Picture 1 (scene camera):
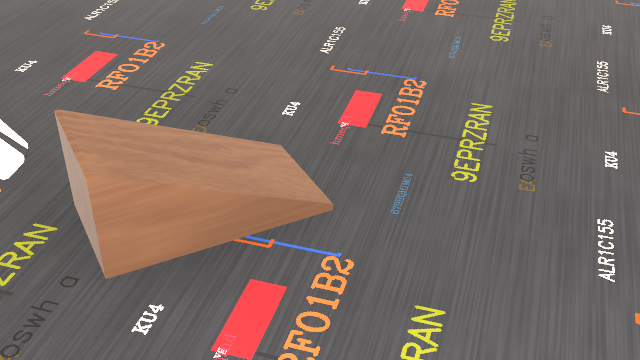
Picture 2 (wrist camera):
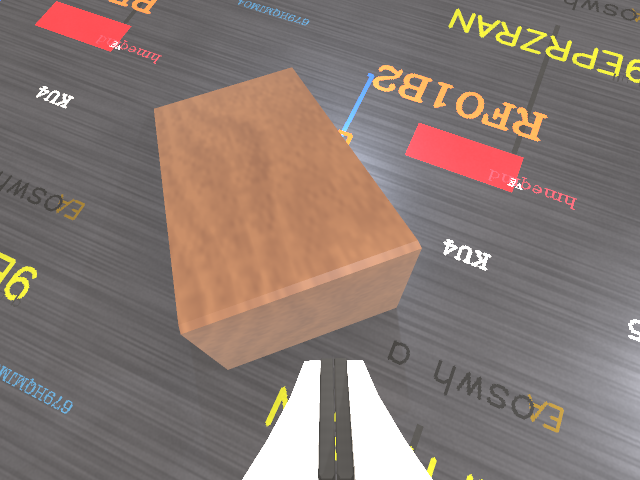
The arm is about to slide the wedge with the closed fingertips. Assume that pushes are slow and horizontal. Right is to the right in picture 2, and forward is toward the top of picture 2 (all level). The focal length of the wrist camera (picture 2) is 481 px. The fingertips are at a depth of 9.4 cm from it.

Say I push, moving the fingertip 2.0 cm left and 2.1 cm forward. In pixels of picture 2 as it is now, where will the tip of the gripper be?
(238, 279)

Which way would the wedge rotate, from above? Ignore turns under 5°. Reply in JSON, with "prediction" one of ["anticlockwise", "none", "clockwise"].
{"prediction": "clockwise"}

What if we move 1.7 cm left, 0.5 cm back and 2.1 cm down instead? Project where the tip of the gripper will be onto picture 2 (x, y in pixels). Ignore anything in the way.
(263, 413)

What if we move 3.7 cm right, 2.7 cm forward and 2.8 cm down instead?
(468, 289)
